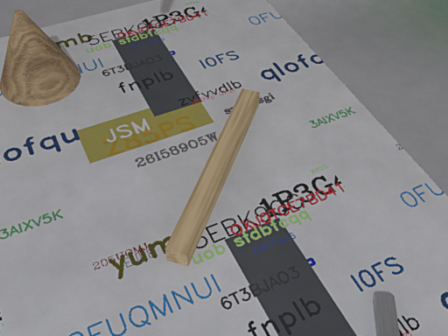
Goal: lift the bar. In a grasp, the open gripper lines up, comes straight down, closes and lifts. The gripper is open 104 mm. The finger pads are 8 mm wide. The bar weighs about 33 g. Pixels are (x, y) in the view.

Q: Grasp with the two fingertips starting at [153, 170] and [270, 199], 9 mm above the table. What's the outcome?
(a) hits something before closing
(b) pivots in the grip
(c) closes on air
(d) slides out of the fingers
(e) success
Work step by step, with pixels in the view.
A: Way in: clear.
The fingers overlap it by 8 mm from their tips.
Width at the pads: 17 mm
Once gripped, the pads press on it head-on.
Weight: about 33 g
Center of mass: [218, 167], 21 mm horizontally from the middle of where it's gripped
The pads can hold that.
Answer: e
